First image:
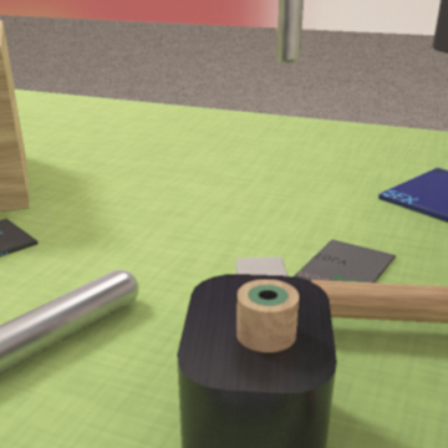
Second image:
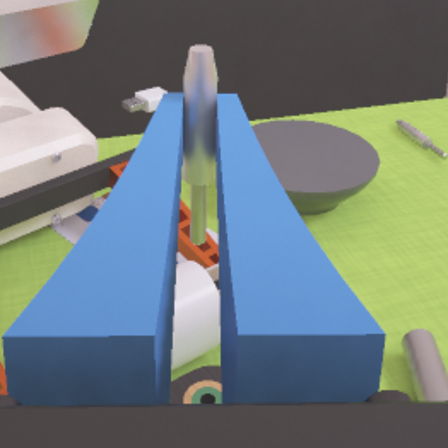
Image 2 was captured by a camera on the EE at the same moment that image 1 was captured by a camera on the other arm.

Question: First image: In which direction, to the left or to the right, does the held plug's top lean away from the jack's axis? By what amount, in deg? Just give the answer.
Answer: 0°
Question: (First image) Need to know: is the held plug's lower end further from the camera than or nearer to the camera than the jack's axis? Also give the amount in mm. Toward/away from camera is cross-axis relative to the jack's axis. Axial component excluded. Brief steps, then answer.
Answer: The first image: lower end at x=287, y=60, jack at x=267, y=295
The second image: lower end at x=198, y=241, jack at x=207, y=400
Let g be the gap along the axis, d the offset away from the first image's camera, and s the offset to the right in the first image
s ≈ 1.5 mm
In the first image it looks 38.9 mm out along the axis: 0.85 g + 0.53 d = 38.9
In the second image it looks 34.3 mm out along the axis: 0.68 g - 0.61 d - 0.41 s = 34.3
Solving: g = 48.1 mm, d = -3.7 mm
Answer: 3.7 mm nearer
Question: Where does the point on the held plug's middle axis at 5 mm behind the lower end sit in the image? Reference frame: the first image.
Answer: x=289, y=28
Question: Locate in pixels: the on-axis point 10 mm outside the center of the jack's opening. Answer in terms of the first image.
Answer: x=269, y=253
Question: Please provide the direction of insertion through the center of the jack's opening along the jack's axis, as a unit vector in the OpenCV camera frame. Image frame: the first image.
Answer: [0.02, 0.85, 0.53]
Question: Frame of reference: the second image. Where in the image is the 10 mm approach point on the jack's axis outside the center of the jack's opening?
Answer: x=208, y=370
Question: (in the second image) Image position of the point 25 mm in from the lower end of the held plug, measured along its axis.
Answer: x=199, y=150
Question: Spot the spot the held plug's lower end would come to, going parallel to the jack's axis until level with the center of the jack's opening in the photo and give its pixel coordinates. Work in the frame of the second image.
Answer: x=195, y=393
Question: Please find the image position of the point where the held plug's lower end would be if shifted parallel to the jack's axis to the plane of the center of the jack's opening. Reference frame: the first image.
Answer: x=274, y=304
